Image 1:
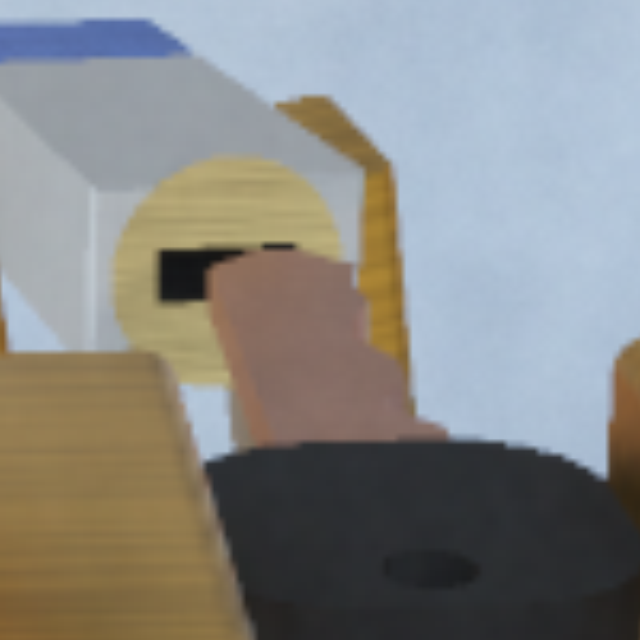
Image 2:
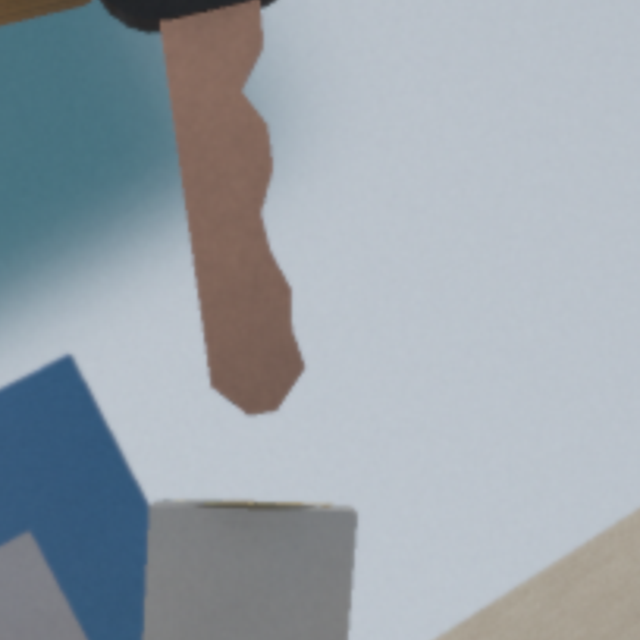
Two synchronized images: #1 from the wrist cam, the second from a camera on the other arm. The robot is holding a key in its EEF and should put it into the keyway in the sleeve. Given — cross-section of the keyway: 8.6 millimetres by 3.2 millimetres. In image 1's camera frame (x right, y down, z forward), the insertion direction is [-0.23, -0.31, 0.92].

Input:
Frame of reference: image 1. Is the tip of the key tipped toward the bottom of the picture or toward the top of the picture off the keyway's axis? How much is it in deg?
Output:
0°
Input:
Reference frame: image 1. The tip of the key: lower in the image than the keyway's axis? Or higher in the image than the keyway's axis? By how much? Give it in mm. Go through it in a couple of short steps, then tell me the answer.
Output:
Tip at (275, 273), keyway at (227, 273)
Gap along the axis ≈ 7.5 mm
Pushed straight in, it lands at (234, 237)
Its miss has a component of 35.2 px toward the top of the picture
Scale that way ≈ 16.54 px/mm
Offset = 35.2 / 16.54 = 2.1 mm
Final answer: Higher, 2.1 mm
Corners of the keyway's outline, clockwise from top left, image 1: (157, 250), (298, 242), (296, 295), (155, 304)
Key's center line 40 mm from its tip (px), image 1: (399, 547)
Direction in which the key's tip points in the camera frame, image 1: [-0.04, -0.33, 0.94]
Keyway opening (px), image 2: (253, 502)
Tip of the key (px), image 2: (263, 413)
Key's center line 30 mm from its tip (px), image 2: (213, 41)
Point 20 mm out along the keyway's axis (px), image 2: (268, 255)
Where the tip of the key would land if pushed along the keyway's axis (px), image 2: (257, 502)
